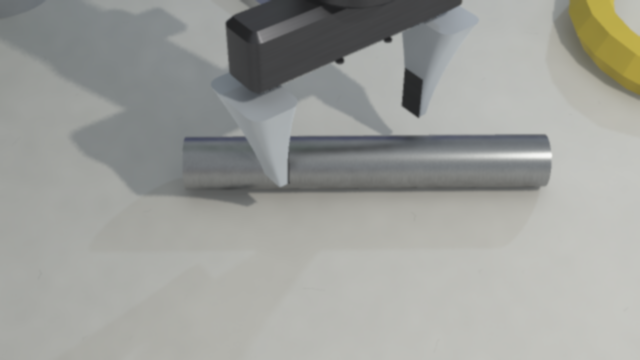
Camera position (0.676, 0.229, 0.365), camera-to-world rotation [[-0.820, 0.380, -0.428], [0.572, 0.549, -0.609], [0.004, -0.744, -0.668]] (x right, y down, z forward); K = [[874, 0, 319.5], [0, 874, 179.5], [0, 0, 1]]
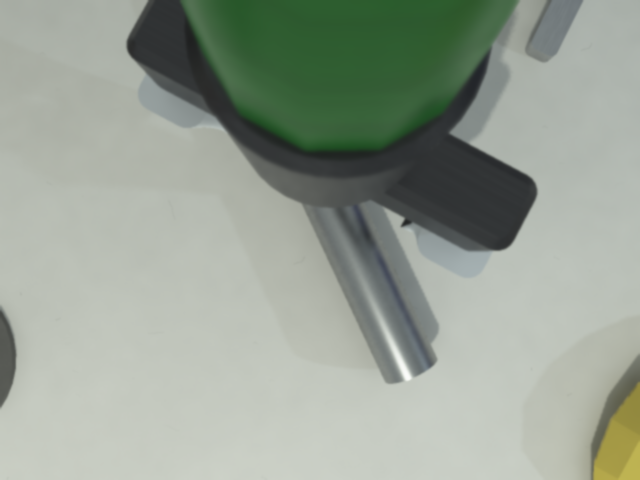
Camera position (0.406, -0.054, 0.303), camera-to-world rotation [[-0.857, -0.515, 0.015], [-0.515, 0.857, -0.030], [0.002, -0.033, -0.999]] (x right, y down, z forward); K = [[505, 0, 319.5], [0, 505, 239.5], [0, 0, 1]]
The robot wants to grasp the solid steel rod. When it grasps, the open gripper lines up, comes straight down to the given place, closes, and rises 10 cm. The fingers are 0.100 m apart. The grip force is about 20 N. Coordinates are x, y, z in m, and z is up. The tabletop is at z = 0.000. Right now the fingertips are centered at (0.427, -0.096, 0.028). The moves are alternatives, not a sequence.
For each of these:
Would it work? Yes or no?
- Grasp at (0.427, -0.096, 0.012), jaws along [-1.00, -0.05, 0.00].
No
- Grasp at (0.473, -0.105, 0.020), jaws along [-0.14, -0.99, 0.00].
No
